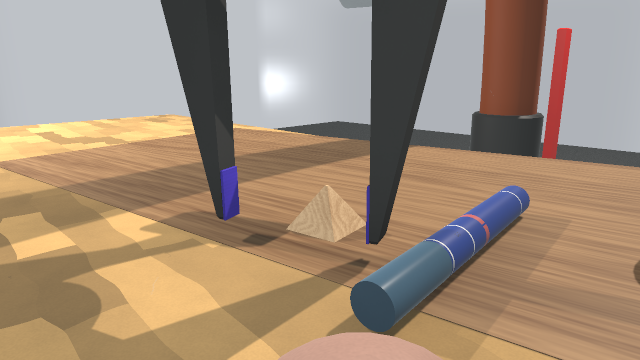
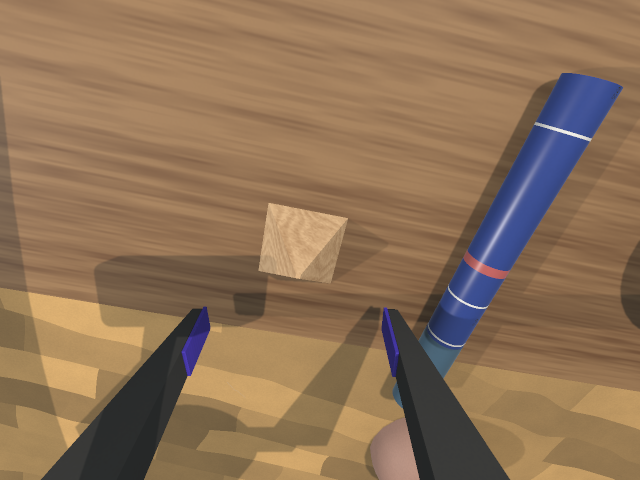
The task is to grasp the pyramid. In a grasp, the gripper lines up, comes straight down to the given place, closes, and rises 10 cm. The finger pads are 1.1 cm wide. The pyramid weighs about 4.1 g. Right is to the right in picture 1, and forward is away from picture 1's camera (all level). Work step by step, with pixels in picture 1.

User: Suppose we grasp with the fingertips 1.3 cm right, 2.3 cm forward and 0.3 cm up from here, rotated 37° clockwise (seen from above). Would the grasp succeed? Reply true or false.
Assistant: Open fingertips: [296, 189] and [364, 226]
Their height above the table: 1.2 cm
Way in: clear.
The fingers overlap it by 1.0 cm from their tips.
They meet a corner or a slope.
That's too steep for friction to hold.
Answer: false
